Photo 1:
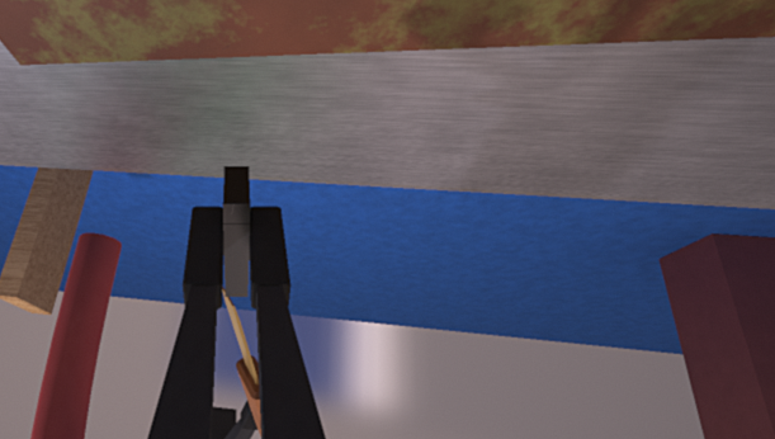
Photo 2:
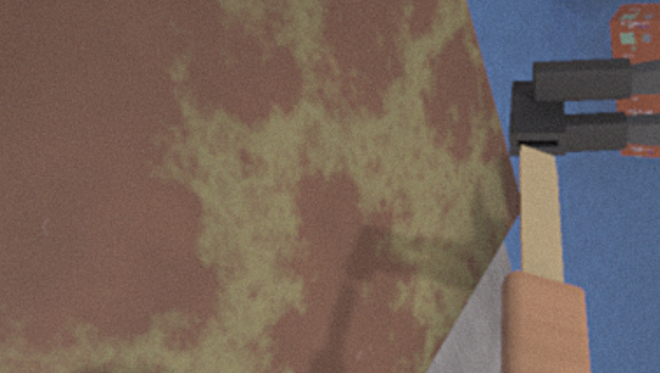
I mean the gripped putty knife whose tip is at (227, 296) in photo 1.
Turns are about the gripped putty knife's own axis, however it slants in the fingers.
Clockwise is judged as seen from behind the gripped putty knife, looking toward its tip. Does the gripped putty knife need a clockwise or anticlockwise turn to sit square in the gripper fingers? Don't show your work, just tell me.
Anticlockwise

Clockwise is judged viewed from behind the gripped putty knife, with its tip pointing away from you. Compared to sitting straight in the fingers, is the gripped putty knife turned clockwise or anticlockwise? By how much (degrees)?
Clockwise, 24°

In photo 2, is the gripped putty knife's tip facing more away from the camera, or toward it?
Away

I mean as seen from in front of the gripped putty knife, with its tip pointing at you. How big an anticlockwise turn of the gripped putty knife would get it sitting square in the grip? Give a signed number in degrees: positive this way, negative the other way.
-24
